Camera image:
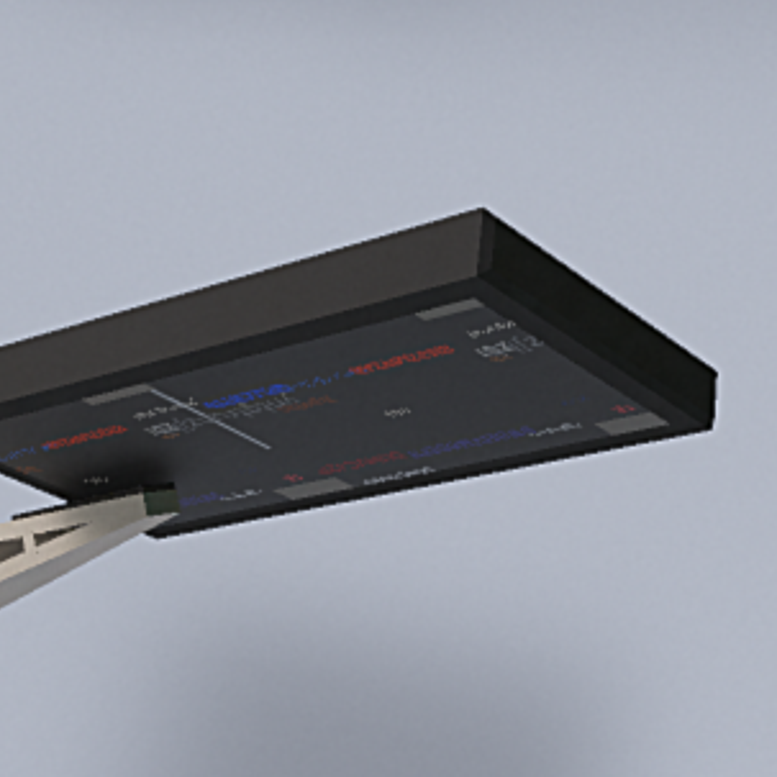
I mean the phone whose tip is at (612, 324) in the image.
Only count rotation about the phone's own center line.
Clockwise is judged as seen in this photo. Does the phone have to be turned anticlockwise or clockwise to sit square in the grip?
anticlockwise
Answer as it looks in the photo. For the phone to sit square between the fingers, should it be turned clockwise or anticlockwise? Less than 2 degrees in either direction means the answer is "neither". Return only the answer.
anticlockwise
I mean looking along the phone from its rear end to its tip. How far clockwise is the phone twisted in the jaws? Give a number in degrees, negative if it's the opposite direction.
-24.3
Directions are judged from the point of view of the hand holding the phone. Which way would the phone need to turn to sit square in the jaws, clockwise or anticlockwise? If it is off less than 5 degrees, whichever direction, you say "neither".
clockwise
